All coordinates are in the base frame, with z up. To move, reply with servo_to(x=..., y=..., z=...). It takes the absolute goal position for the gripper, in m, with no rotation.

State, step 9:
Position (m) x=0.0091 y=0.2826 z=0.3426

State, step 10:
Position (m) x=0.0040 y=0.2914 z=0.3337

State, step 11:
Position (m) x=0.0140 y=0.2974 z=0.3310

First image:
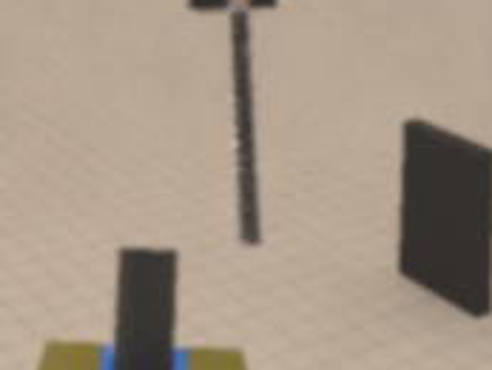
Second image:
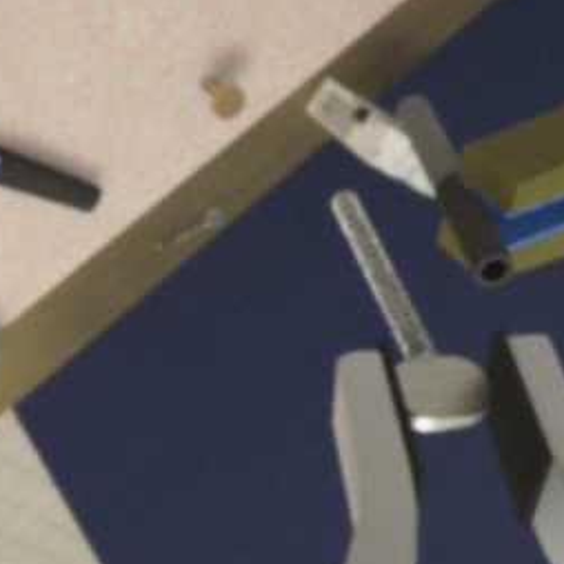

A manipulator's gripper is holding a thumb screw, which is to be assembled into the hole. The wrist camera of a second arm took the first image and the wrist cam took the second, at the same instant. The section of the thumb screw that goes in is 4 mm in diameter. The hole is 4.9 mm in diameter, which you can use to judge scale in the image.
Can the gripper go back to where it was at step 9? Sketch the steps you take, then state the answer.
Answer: Now at x=0.0140 y=0.2974 z=0.3310
Move by x=-0.0049 y=-0.0148 z=0.0116
x: 0.0140 - 0.0049 = 0.0091
y: 0.2974 - 0.0148 = 0.2826
z: 0.3310 + 0.0116 = 0.3426
Final answer: servo_to(x=0.0091, y=0.2826, z=0.3426)

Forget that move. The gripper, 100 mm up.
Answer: servo_to(x=0.0140, y=0.2974, z=0.4310)
